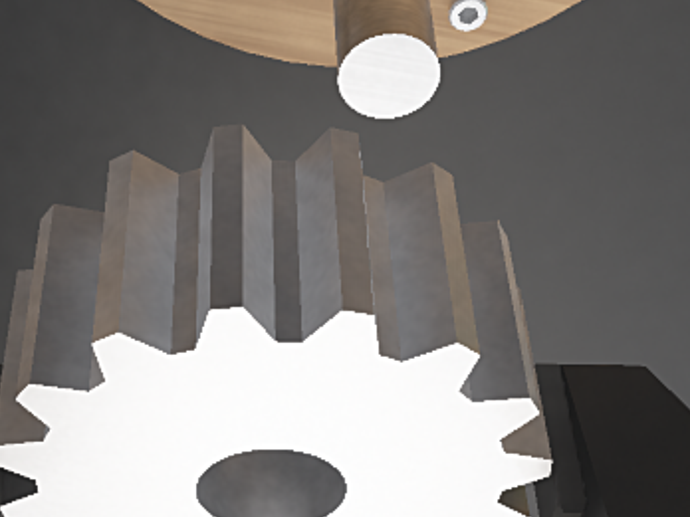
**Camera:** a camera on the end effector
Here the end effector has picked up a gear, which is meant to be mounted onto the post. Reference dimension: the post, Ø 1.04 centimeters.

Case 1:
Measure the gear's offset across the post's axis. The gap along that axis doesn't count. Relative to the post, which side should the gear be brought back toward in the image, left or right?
Right
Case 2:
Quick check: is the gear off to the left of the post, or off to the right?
It's off to the left.
